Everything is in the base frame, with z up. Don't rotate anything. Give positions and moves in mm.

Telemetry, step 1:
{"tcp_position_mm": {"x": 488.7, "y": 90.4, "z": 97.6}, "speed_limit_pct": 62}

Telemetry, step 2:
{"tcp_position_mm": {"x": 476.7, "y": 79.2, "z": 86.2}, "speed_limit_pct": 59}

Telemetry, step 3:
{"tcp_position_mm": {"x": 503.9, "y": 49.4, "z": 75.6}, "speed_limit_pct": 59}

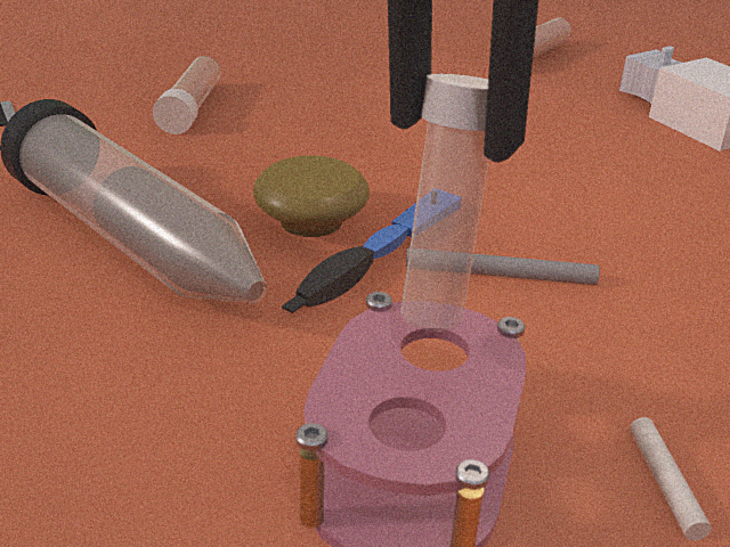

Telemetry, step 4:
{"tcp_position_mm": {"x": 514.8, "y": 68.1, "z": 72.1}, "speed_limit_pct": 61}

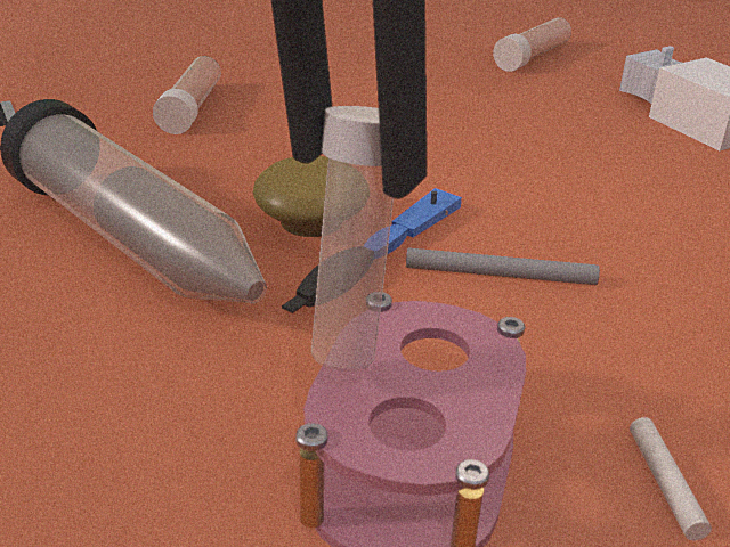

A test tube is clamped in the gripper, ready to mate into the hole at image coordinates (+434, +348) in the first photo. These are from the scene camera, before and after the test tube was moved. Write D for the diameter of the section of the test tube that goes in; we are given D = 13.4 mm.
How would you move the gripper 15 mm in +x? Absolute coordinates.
{"x": 529.8, "y": 68.1, "z": 72.1}
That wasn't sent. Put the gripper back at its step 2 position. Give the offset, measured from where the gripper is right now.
{"x": -38.1, "y": 11.1, "z": 14.1}
